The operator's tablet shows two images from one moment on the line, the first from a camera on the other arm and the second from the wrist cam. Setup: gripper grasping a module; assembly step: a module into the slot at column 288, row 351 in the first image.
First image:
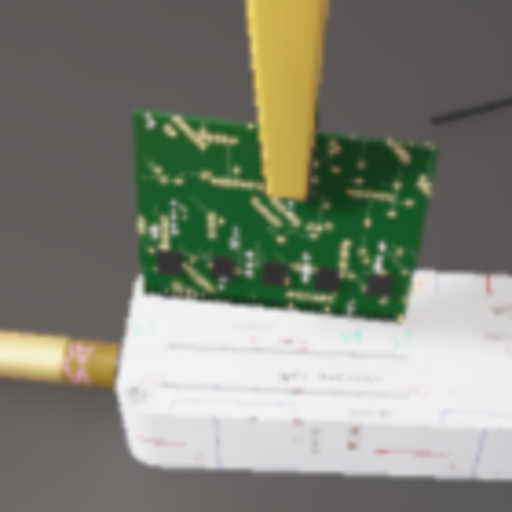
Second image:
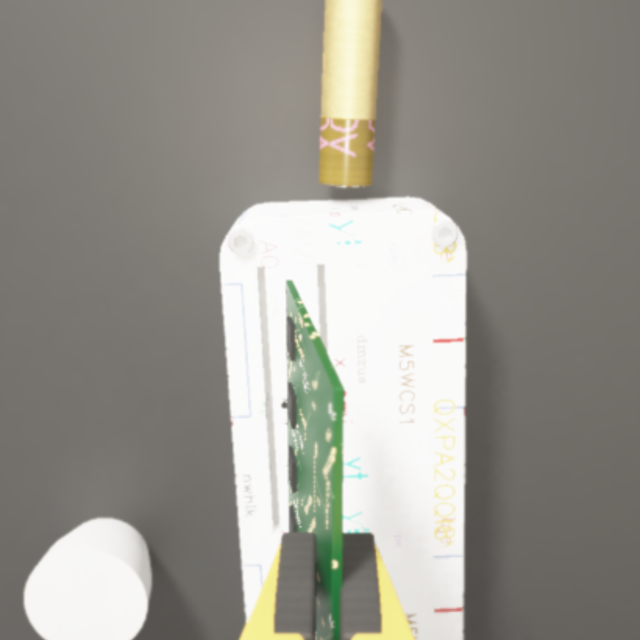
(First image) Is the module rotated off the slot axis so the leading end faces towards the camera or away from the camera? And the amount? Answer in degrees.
Towards, 8°
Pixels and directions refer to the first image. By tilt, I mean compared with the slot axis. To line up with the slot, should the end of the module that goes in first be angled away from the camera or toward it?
away
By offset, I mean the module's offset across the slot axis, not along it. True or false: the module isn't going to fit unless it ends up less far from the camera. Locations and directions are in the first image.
False
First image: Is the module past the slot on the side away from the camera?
No
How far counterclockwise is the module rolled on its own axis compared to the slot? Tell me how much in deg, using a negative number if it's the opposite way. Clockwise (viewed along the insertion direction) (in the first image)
-2
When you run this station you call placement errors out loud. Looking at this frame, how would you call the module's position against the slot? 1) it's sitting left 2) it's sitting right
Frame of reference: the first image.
1
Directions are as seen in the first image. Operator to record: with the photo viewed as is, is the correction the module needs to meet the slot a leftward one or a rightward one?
Rightward
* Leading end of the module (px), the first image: (274, 309)
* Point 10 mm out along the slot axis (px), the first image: (288, 330)
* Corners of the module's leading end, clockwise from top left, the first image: (147, 294), (399, 321), (399, 325), (146, 297)
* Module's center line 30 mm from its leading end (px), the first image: (280, 220)
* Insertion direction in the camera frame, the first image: [-0.06, 0.59, 0.81]
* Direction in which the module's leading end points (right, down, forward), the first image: [-0.12, 0.70, 0.71]
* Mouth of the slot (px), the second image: (326, 403)
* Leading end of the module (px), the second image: (290, 439)
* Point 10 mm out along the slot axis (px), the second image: (327, 418)
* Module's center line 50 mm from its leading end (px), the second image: (329, 586)
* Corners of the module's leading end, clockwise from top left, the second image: (285, 286), (292, 286), (295, 574), (288, 575)
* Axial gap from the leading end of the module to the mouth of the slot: 28.5 mm
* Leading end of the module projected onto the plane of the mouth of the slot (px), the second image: (293, 392)
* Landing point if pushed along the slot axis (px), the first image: (275, 372)
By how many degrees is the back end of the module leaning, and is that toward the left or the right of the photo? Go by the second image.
9°, toward the right.
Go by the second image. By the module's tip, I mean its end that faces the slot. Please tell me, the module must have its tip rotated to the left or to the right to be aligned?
To the right.
